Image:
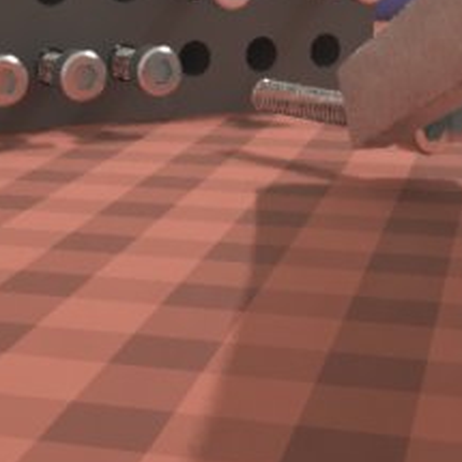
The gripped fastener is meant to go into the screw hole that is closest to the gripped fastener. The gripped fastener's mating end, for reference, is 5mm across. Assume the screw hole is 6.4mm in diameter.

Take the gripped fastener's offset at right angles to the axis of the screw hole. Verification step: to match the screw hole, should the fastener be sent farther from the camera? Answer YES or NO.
YES
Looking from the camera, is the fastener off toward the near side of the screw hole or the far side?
Near side
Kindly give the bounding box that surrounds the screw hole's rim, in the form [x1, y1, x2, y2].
[178, 40, 210, 77]
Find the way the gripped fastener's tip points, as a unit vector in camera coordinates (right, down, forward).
[-0.53, -0.18, 0.83]
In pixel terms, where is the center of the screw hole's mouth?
(194, 58)
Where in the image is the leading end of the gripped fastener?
(263, 95)
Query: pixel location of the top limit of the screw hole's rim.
(198, 40)
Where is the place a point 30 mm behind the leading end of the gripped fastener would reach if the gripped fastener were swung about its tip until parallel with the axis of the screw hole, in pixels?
(378, 123)
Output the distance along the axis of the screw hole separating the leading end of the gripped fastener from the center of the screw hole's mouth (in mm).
28 mm
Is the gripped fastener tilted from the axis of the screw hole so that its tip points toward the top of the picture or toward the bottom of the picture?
down
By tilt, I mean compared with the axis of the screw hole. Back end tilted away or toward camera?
away
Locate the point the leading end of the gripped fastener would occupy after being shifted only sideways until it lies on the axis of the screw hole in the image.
(278, 76)
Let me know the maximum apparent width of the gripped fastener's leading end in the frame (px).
32 px
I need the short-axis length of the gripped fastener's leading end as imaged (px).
24 px
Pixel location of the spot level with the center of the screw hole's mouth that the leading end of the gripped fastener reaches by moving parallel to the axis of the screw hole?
(181, 75)
